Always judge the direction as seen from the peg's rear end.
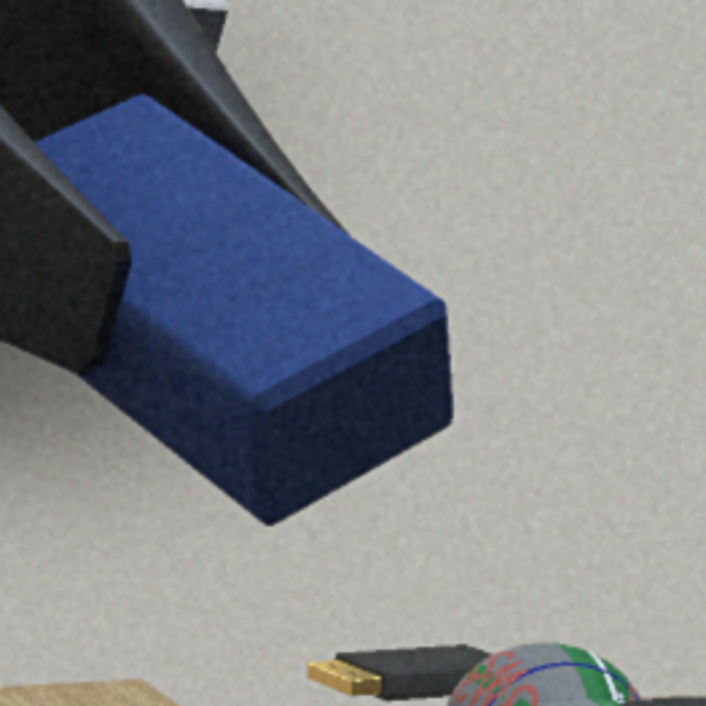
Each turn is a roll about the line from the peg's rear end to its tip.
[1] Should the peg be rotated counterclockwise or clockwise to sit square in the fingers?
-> counterclockwise
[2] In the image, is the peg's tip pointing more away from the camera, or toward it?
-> toward
